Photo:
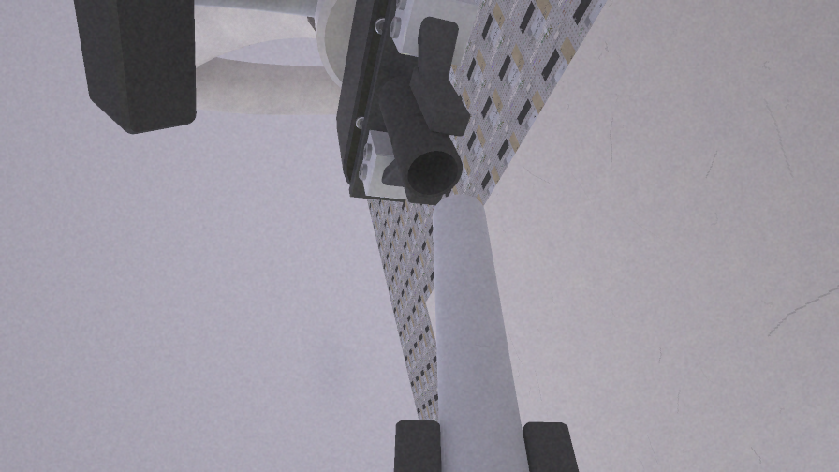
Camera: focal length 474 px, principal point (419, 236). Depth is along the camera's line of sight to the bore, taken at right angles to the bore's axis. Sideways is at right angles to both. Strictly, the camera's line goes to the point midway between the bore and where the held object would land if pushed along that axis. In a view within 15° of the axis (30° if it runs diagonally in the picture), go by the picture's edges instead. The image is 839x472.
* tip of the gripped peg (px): (458, 215)
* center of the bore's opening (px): (432, 173)
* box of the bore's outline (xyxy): [407, 150, 457, 194]
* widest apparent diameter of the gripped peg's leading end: 53 px
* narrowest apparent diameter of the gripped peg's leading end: 41 px
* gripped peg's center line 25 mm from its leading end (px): (466, 292)
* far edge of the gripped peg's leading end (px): (466, 234)
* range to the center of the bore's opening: 12.2 cm
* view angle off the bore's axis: 36°
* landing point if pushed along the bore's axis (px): (445, 184)
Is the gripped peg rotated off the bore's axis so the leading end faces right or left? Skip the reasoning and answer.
right
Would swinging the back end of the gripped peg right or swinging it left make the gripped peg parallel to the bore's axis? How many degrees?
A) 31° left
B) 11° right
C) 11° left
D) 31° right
B
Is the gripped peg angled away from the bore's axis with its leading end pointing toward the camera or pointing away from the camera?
away
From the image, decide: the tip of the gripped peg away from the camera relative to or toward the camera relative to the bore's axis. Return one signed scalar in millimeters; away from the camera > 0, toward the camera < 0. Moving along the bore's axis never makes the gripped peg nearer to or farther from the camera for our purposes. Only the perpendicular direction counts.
4.9
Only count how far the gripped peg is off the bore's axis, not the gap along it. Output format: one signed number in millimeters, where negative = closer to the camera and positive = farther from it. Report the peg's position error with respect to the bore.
4.9
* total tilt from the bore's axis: 12°
